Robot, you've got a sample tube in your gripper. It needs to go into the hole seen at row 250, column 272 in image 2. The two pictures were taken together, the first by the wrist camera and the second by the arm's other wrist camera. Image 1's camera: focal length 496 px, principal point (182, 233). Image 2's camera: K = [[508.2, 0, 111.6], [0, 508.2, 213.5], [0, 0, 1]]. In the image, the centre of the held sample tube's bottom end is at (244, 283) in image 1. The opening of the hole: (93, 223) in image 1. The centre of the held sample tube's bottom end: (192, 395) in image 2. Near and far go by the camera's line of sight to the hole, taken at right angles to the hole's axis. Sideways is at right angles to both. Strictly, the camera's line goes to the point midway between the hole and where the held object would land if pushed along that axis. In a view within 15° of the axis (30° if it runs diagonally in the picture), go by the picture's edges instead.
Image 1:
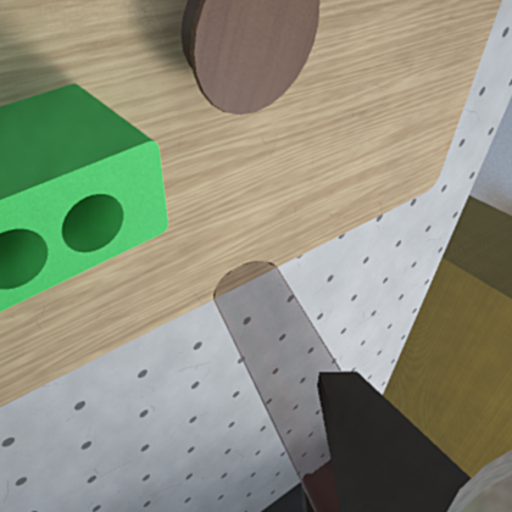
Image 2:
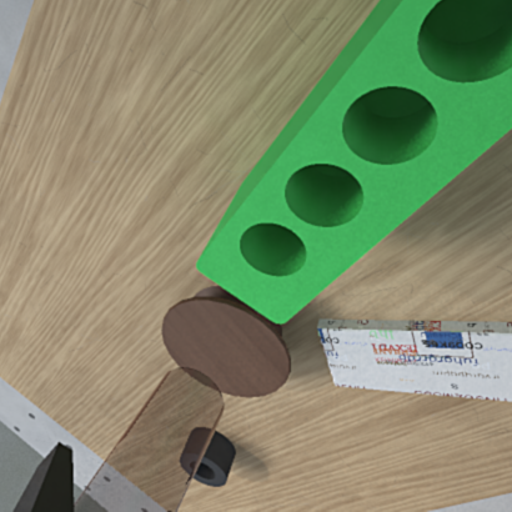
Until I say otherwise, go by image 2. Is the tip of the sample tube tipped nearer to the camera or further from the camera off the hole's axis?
Further
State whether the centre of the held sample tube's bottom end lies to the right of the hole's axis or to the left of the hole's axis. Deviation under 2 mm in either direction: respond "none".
Left
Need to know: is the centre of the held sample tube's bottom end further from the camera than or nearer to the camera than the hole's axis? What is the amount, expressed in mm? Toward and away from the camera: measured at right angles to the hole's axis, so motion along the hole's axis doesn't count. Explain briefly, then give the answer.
Image 2: tip at (192, 395), hole at (272, 250)
Image 1: tip at (244, 283), hole at (93, 223)
Let g be the gap along the axis, d the offset away from image 2's camera, and s the offset to the right in image 2
s ≈ -4.4 mm
In image 2 it looks 43.4 mm out along the axis: 0.63 g + 0.78 d + 0.02 s = 43.4
In image 1 it looks 18.1 mm across the axis (right is positive): 0.99 d + 0.11 s = 18.1
Solving: g = 45.8 mm, d = 18.8 mm
Final answer: 18.8 mm further
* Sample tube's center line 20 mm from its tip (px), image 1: (282, 351)
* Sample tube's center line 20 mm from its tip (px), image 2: (163, 444)
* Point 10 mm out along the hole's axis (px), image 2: (263, 270)
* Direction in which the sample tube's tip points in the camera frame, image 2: [0.47, -0.27, 0.84]
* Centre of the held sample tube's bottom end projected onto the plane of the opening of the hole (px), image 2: (241, 285)
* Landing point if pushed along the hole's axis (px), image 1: (149, 197)
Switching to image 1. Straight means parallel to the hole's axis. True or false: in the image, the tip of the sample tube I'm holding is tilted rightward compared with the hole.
True
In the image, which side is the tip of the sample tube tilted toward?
Right
